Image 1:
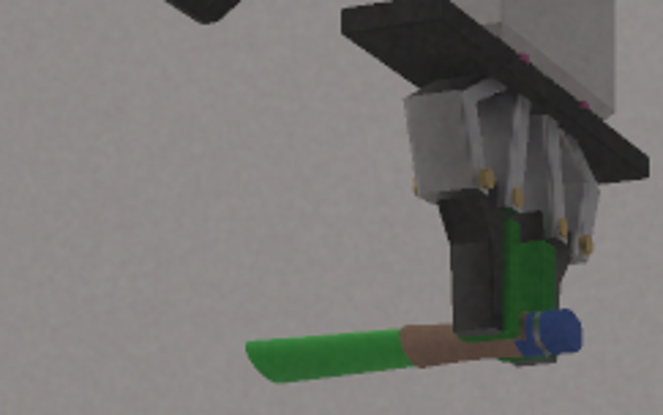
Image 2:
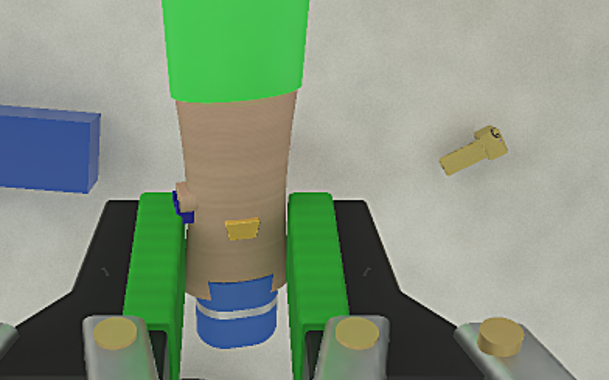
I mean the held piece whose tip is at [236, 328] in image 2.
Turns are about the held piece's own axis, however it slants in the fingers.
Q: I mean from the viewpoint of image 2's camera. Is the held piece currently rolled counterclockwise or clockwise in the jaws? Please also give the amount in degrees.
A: counterclockwise, 12°
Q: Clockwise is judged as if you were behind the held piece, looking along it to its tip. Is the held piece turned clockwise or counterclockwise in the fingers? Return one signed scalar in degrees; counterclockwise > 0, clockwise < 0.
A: 12
